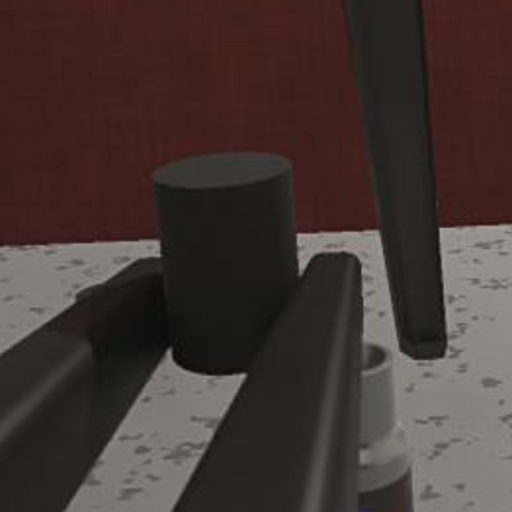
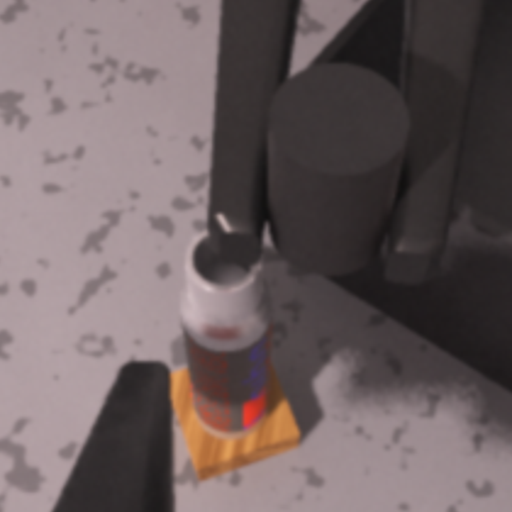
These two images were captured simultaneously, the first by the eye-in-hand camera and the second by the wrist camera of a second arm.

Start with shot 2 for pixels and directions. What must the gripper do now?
Move the held component 14.8 mm to the left and 3.4 mm toward the viewer. Then push it straight on.
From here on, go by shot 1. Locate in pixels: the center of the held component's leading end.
(239, 347)
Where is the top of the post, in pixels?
(353, 357)
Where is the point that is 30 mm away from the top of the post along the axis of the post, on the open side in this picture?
(340, 152)
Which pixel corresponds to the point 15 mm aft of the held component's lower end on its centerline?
(229, 242)
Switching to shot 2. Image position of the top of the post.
(223, 257)
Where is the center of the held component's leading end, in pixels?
(327, 224)
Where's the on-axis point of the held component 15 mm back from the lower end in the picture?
(334, 164)
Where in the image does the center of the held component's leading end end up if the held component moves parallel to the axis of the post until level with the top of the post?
(325, 240)
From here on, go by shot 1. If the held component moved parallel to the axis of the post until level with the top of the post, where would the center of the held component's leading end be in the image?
(242, 377)
